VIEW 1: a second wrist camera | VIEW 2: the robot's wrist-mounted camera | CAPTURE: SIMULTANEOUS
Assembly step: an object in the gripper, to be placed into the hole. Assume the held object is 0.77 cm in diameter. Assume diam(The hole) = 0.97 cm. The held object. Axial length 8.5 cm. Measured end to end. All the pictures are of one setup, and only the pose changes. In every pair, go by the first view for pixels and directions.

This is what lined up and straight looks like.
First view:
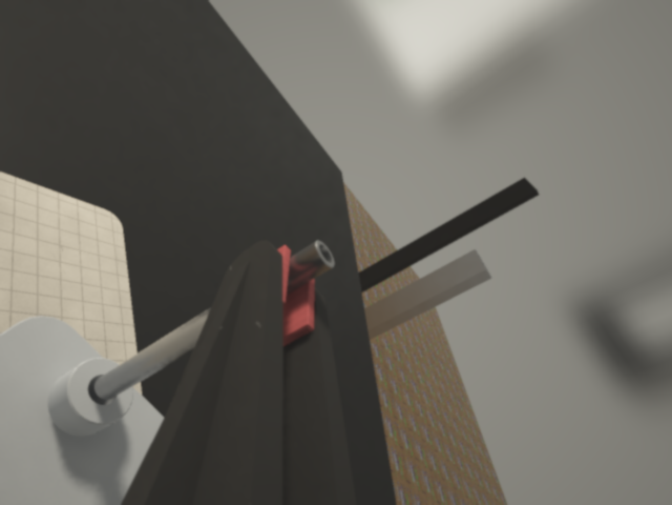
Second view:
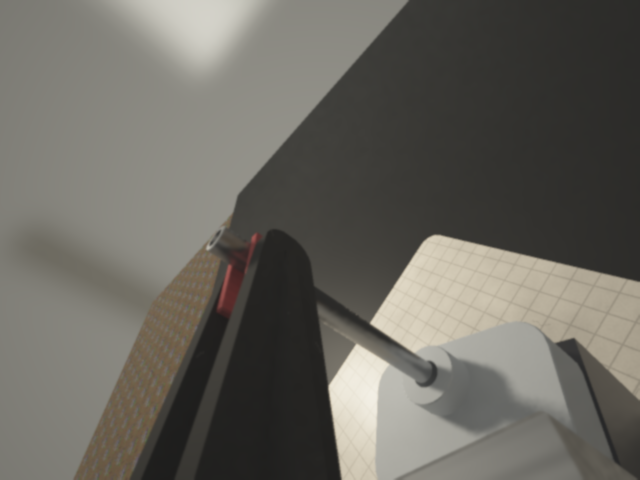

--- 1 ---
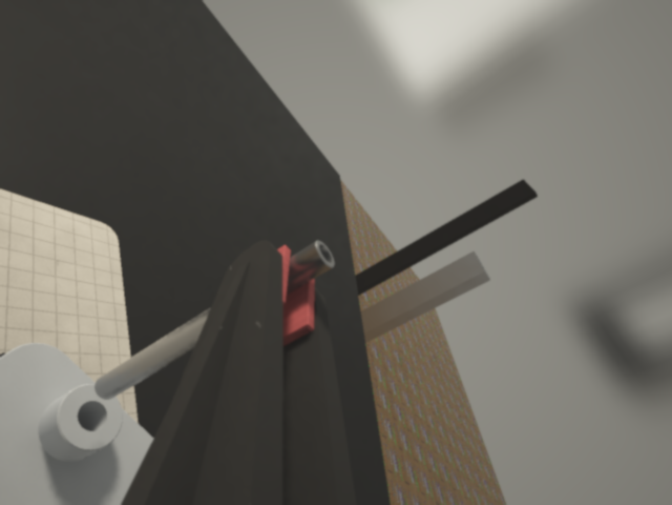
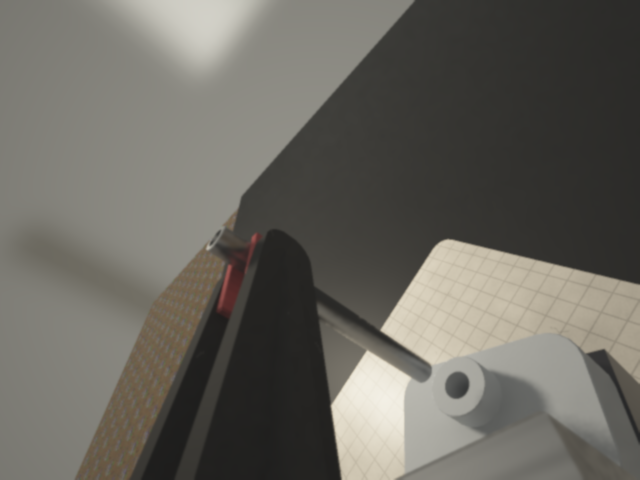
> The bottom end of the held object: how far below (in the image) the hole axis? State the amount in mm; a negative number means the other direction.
-5
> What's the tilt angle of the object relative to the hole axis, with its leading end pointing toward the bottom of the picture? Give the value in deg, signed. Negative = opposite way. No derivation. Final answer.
0
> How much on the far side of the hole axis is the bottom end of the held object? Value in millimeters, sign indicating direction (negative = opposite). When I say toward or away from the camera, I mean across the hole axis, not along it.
0
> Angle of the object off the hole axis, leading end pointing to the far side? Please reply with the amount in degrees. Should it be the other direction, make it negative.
0
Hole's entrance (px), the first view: (92, 415)
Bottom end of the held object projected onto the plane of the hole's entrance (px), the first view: (83, 401)
